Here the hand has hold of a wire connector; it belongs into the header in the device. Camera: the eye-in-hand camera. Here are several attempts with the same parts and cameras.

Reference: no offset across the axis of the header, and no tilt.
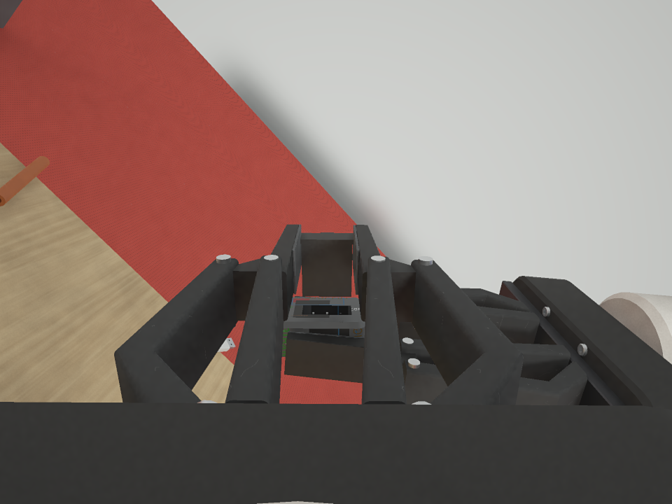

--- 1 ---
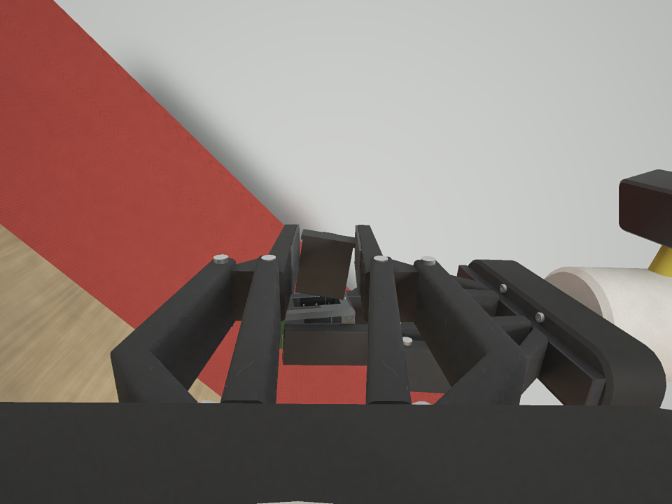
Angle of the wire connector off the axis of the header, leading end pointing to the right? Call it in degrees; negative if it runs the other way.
-9
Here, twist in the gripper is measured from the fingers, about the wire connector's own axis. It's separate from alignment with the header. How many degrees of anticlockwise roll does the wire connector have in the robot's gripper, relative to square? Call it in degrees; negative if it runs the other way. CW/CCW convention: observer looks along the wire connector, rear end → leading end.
-2
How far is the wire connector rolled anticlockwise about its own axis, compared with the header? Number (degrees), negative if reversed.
-12
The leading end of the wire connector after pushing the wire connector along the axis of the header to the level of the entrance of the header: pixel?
(319, 313)
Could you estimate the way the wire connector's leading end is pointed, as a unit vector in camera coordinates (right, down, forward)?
[-0.16, 0.94, 0.31]
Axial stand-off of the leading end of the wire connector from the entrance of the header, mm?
10 mm

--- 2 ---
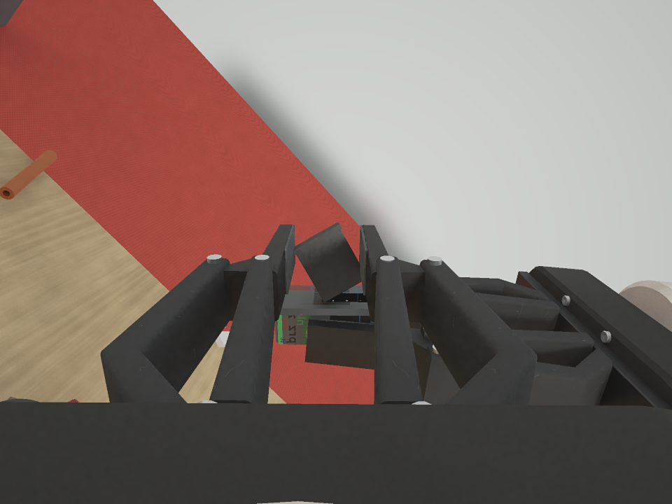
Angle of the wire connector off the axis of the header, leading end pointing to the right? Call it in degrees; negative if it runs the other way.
+30
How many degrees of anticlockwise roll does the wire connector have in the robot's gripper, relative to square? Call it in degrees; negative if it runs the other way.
+6
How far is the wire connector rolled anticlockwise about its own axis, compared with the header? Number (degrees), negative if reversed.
+8
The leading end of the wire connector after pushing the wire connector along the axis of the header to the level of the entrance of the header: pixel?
(344, 300)
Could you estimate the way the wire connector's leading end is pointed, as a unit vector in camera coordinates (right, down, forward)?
[0.48, 0.85, 0.19]
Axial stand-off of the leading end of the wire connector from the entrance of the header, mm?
6 mm

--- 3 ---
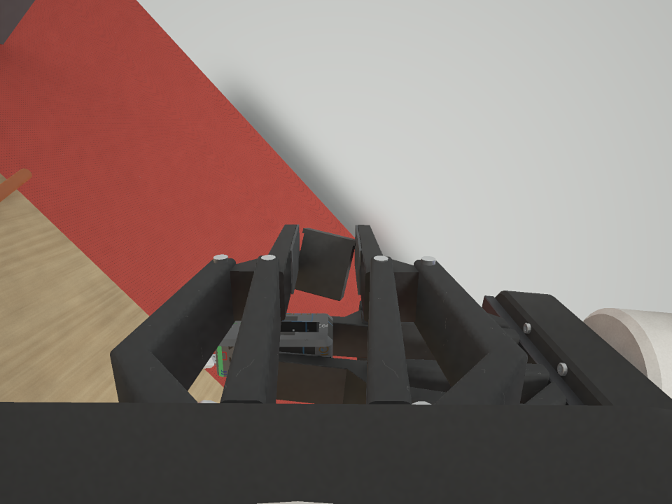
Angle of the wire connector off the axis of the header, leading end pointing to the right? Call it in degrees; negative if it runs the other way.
-13
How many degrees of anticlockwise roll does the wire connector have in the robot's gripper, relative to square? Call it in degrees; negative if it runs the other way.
-11
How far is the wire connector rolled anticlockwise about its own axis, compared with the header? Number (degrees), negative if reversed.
-12
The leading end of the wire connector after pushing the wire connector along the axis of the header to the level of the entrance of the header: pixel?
(318, 319)
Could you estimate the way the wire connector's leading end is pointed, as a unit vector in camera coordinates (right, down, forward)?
[-0.22, 0.97, 0.12]
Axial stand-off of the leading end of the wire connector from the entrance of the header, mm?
12 mm
